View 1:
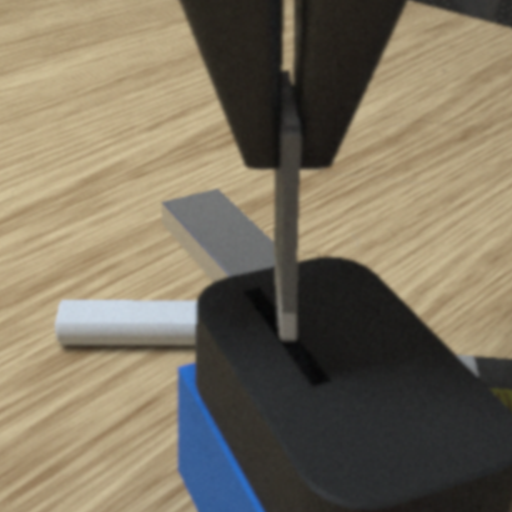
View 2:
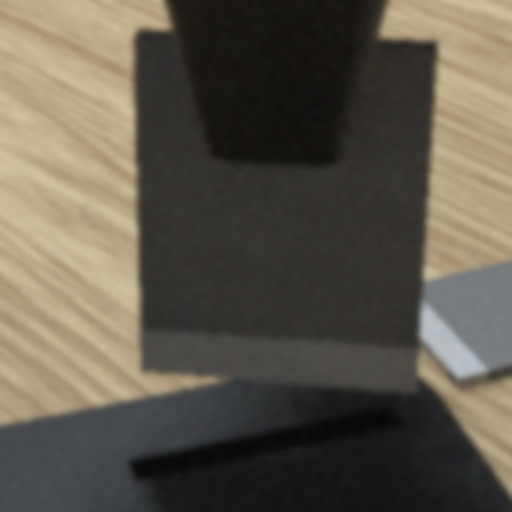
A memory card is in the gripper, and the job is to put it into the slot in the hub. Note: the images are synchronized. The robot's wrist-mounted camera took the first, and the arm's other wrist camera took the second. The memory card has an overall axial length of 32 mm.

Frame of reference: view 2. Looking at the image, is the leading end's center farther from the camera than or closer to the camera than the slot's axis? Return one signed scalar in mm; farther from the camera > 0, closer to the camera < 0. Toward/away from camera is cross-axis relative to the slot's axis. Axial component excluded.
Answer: 0.2
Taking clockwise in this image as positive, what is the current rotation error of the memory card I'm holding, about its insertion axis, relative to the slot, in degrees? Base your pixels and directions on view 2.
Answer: +23°
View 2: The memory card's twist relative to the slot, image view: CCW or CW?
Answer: CW
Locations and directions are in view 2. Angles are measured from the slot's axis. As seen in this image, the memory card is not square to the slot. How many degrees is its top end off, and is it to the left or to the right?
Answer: 2 degrees, to the right
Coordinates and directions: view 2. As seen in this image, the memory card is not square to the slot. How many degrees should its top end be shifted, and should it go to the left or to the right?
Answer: 2 degrees, to the left
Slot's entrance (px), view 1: (284, 333)
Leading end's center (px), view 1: (283, 292)
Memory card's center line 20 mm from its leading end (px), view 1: (286, 176)
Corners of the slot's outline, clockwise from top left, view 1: (242, 290), (259, 286), (332, 382), (312, 387)
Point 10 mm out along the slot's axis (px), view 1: (287, 280)
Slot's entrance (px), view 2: (266, 442)
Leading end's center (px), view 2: (277, 377)
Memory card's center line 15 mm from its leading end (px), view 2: (280, 226)
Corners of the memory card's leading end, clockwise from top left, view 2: (143, 360), (416, 380), (416, 394), (140, 373)
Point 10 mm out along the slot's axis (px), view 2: (264, 349)
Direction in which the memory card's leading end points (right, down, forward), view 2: [0.02, 0.91, 0.42]
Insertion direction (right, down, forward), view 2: [0.06, 0.89, 0.45]
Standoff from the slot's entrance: 6.9 mm
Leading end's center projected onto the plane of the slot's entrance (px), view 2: (278, 440)
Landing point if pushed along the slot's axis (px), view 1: (281, 328)
